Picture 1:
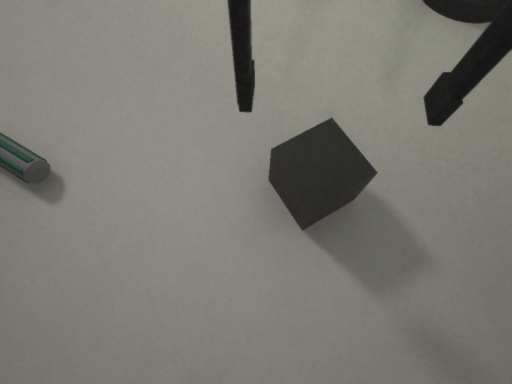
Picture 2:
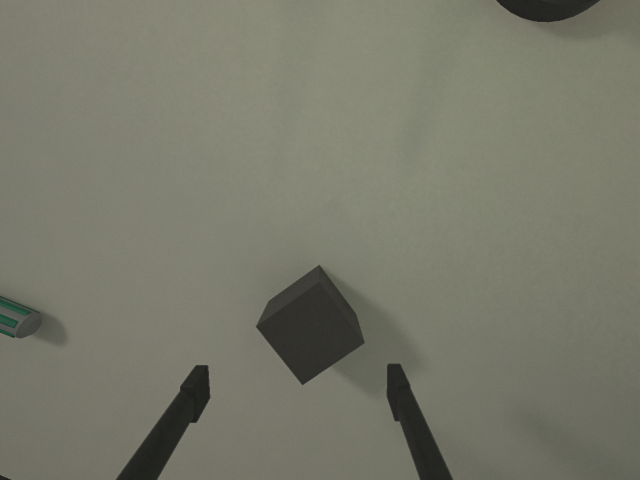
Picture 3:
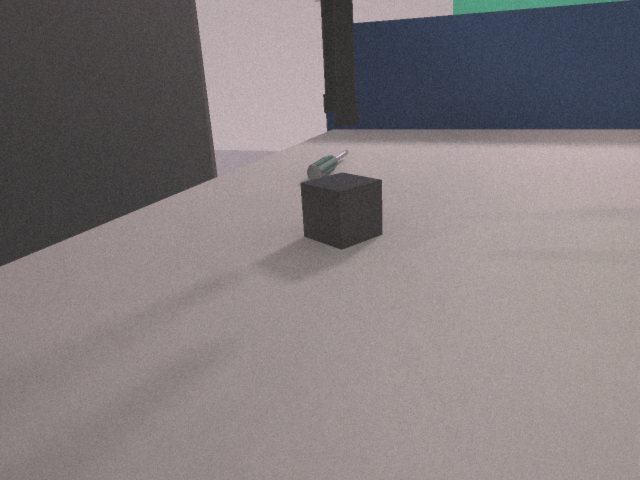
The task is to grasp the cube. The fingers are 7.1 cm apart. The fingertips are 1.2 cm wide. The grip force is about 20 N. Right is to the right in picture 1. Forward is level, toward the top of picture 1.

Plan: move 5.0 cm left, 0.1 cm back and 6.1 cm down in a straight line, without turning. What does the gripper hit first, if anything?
The cube
